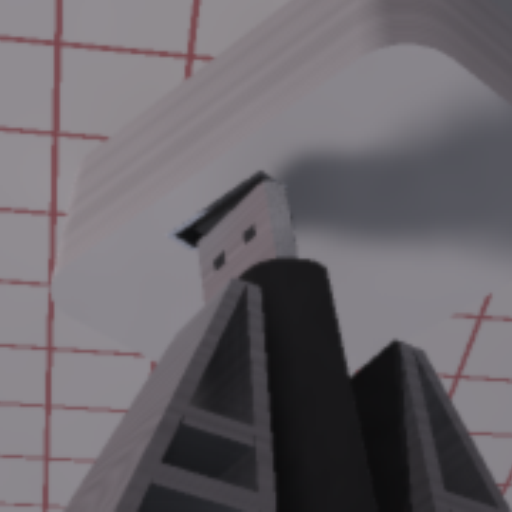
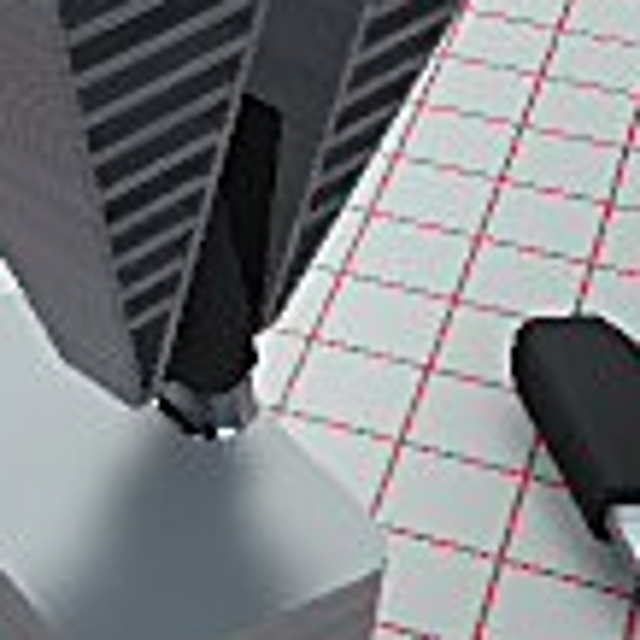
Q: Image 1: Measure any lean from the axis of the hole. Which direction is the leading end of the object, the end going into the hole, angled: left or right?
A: left

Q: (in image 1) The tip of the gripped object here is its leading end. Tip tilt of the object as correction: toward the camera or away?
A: As correction, the tip should be tilted 11° away from the camera.

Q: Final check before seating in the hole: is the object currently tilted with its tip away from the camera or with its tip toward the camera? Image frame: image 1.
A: It is tilted with its tip 11° toward the camera.

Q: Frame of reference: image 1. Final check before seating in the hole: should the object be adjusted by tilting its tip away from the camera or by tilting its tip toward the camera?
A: It should be adjusted by tilting its tip 11° away from the camera.

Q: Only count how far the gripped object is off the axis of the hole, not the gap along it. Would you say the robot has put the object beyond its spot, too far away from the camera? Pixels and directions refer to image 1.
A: No

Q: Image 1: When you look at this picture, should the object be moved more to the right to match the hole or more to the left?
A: left

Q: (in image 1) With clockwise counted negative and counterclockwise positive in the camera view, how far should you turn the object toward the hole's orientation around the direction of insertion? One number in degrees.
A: -12°

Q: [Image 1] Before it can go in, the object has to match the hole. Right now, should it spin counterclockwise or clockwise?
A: clockwise

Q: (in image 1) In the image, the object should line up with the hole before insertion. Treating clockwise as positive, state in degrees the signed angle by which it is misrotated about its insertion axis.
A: -12°
